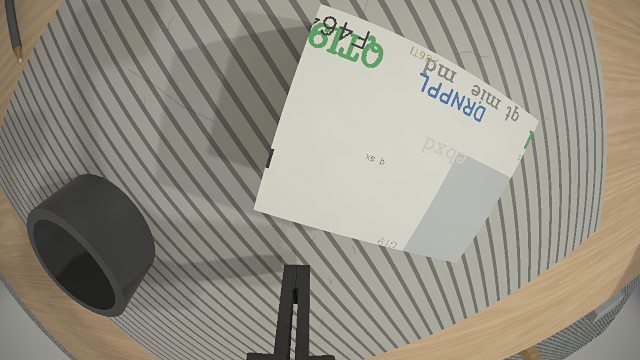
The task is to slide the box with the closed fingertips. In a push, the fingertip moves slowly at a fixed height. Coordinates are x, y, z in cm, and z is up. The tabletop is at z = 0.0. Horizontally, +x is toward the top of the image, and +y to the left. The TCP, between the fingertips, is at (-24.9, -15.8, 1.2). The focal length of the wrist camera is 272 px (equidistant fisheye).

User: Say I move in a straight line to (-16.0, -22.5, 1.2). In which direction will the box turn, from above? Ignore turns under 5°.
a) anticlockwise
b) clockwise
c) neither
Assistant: a

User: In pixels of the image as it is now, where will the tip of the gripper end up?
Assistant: (432, 128)

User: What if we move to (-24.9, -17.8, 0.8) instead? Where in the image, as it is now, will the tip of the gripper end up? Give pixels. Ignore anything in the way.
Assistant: (329, 267)

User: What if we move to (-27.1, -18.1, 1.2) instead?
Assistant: (333, 295)

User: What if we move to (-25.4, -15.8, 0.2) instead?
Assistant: (298, 266)
